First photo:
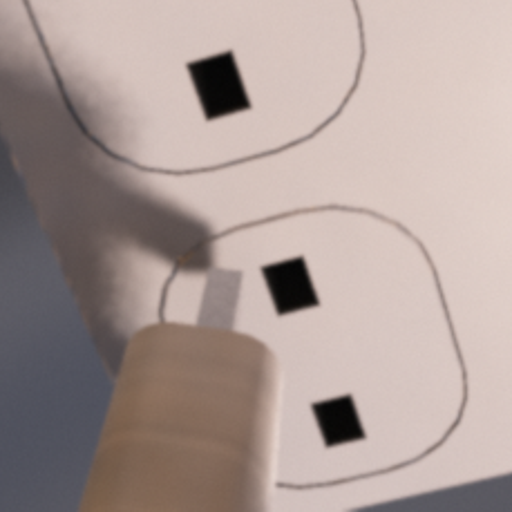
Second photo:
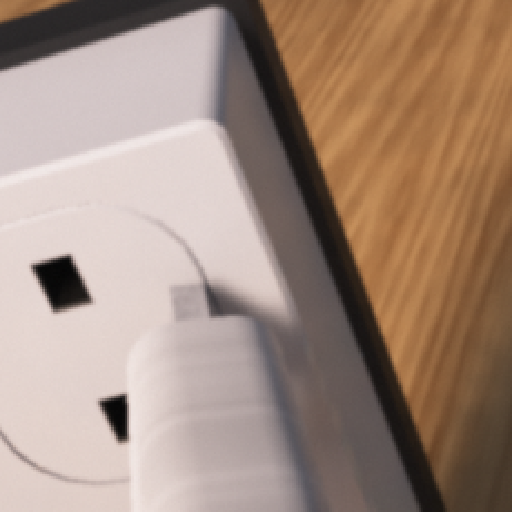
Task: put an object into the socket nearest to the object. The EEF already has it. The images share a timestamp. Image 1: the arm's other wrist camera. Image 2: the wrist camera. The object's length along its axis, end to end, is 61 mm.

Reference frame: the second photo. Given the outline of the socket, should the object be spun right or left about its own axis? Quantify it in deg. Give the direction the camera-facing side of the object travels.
left, 19 deg
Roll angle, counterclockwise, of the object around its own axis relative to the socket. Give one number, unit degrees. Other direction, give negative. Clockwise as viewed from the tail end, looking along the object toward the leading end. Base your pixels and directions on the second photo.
-19
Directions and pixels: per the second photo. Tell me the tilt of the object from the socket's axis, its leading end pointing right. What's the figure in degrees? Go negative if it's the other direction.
-10
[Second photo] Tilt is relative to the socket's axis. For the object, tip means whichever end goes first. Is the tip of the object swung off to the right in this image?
No.
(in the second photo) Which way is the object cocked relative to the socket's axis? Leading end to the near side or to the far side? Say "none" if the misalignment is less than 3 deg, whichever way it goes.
far side
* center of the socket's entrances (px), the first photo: (315, 355)
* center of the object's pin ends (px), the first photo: (222, 357)
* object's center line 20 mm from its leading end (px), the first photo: (196, 493)
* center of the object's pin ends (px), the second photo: (186, 380)
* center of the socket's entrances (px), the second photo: (95, 352)
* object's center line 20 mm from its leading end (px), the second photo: (208, 500)
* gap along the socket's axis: 2.7 mm
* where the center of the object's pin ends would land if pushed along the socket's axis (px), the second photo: (188, 365)
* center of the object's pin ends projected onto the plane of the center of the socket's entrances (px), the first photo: (221, 342)
